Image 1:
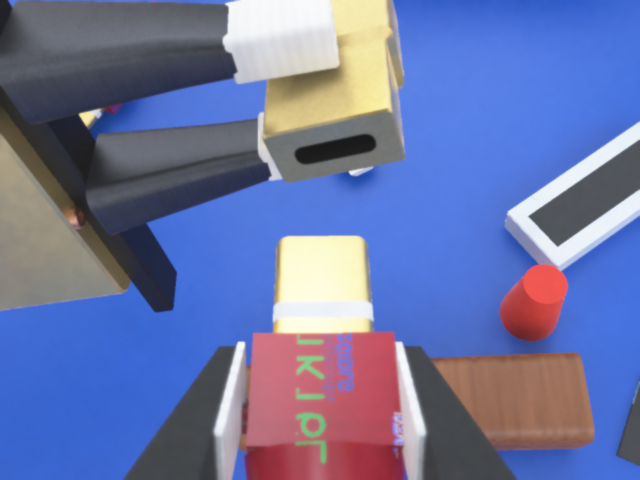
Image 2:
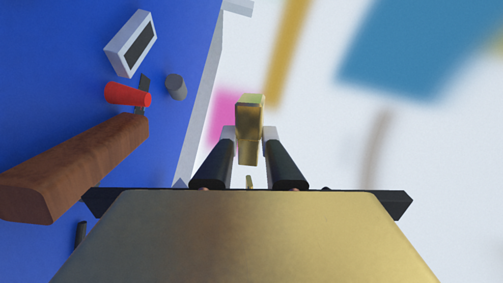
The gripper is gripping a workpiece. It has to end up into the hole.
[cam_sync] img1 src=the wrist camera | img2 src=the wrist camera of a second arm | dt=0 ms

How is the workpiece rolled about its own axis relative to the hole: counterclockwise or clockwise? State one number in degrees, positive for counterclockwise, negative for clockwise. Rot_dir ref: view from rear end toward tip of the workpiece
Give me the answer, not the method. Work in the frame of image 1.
-17
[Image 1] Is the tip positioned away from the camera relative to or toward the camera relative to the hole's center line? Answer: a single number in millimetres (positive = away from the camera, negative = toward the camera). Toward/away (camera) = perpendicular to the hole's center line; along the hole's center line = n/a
+0.4
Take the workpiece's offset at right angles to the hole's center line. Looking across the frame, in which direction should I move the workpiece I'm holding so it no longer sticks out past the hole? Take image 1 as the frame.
To the right.
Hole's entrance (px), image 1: (335, 149)
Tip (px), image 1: (322, 244)
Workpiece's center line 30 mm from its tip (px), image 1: (324, 424)
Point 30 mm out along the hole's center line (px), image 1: (337, 290)
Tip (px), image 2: (249, 180)
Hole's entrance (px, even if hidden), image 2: (249, 156)
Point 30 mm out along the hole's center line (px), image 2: (249, 187)
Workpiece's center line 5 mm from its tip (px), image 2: (249, 185)
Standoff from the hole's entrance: 20.9 mm
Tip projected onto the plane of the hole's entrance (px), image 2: (249, 158)
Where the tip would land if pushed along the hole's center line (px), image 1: (321, 151)
